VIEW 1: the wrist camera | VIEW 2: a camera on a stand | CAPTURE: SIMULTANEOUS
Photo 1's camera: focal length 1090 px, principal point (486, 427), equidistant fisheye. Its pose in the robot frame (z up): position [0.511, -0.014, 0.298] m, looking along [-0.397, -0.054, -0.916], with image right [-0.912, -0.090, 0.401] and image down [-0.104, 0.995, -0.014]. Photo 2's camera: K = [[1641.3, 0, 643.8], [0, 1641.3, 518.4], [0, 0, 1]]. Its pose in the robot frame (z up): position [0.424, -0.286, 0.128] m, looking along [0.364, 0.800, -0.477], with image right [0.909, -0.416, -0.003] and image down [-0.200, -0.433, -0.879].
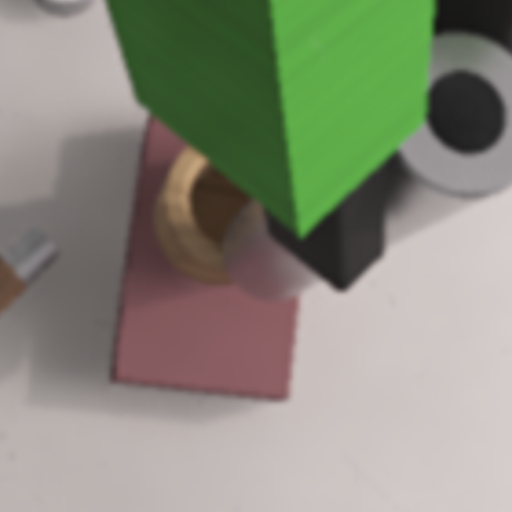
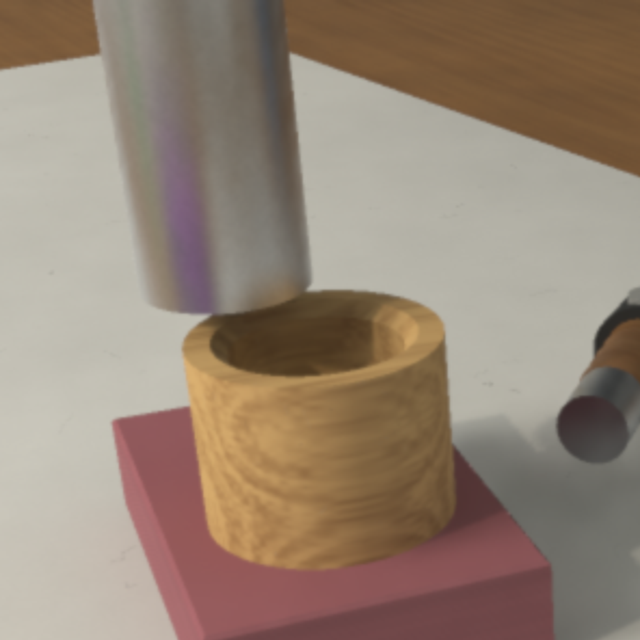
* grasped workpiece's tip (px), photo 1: (271, 251)
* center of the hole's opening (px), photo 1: (239, 198)
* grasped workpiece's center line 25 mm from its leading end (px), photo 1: (296, 233)
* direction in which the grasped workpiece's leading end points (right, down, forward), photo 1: [-0.40, 0.00, 0.92]
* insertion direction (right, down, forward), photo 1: [-0.40, 0.01, 0.92]
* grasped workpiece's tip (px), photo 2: (226, 284)
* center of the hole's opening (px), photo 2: (315, 335)
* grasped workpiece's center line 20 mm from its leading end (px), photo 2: (208, 142)
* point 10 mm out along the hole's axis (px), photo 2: (307, 265)
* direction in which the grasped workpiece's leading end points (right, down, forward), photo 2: [0.00, 0.88, 0.47]
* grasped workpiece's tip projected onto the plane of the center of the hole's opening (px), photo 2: (230, 314)
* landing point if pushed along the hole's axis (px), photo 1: (267, 254)

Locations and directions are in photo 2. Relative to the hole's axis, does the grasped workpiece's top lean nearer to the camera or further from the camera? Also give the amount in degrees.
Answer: 1° further

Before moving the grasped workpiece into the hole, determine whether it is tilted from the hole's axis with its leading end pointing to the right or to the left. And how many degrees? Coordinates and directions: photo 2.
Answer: 0°

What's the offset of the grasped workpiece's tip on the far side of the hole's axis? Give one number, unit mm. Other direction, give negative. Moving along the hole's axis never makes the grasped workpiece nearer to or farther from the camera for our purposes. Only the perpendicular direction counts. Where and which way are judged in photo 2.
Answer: +11

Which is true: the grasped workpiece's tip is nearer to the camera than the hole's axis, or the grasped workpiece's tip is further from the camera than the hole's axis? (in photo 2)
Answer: further

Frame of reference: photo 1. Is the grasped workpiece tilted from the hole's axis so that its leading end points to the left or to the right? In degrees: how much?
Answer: 0°

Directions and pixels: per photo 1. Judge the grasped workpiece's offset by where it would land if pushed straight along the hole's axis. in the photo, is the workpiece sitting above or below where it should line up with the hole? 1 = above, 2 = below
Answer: 2

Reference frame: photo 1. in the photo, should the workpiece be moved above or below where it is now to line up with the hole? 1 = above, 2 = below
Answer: 1
